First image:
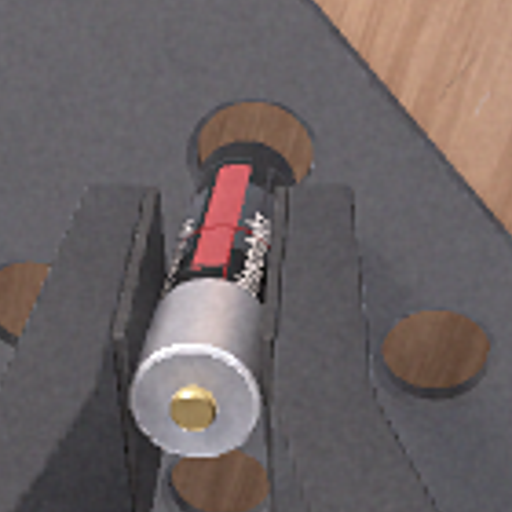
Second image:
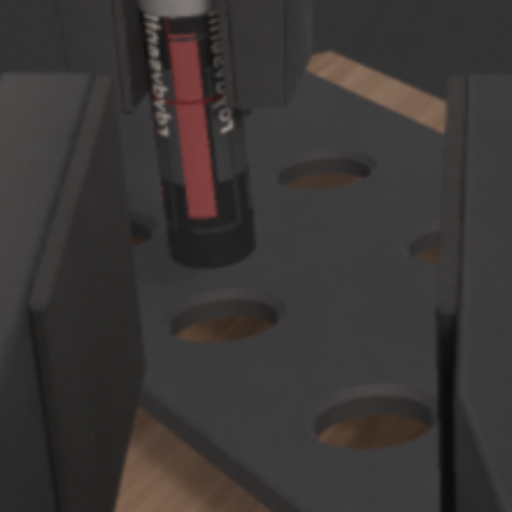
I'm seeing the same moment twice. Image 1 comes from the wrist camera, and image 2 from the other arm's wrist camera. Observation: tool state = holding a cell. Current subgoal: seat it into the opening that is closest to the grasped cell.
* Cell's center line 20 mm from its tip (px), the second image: (195, 98)
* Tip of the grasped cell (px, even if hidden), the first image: (247, 184)
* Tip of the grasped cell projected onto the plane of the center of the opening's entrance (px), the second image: (220, 321)
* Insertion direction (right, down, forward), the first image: [0.05, -0.48, 0.88]
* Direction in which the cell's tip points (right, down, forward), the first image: [0.06, -0.39, 0.92]
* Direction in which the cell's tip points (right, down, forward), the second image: [0.07, 0.91, 0.41]
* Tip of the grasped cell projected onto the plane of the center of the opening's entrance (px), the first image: (254, 145)
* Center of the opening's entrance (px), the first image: (254, 159)
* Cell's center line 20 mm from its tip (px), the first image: (227, 268)
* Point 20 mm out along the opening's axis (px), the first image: (238, 251)
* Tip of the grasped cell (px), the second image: (213, 250)
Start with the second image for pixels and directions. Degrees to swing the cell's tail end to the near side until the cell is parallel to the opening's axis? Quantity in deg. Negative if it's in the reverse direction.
-5
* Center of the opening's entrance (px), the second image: (223, 314)
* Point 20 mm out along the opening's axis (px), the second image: (207, 160)
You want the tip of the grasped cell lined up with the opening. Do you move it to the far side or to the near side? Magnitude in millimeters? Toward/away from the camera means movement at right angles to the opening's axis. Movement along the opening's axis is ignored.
2 mm to the far side
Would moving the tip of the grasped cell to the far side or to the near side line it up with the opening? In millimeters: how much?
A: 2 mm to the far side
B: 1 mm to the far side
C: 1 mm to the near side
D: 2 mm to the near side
A
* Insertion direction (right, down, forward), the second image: [0.07, 0.95, 0.32]
